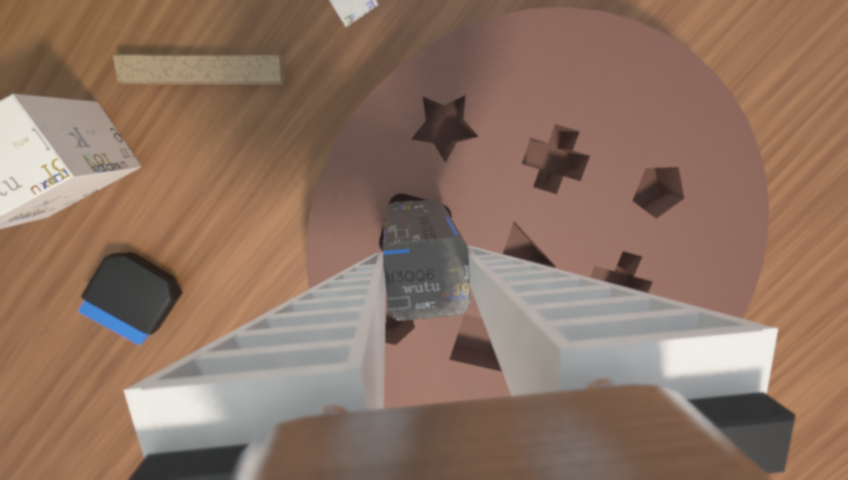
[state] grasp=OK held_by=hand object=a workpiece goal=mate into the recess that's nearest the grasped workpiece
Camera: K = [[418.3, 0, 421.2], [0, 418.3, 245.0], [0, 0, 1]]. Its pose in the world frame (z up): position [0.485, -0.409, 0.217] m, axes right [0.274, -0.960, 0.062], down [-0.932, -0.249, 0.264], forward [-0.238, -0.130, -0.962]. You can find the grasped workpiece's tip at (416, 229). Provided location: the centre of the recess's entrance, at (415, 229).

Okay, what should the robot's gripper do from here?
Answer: Turn the workpiece 20° clockwise, as seen from its rear end. Then slide it straight in.
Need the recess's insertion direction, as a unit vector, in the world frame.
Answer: [0.00, 0.00, -1.00]
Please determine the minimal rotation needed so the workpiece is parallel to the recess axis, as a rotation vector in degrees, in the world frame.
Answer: [-1, 2, 0]
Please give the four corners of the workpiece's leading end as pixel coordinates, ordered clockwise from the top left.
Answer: (384, 203), (443, 198), (446, 254), (389, 259)
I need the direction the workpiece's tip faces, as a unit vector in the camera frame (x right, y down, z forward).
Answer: [-0.07, -0.29, 0.95]
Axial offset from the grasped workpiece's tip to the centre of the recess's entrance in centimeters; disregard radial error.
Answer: Hard to tell when looking along the axis: about 0 to 1.7 cm. A look from the side would help.
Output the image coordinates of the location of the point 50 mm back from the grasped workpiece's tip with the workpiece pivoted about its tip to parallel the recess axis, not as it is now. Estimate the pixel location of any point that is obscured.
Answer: (423, 262)
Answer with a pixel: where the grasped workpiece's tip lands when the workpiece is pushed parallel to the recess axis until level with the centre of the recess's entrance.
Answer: (416, 228)
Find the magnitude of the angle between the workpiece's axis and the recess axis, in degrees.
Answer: 2°
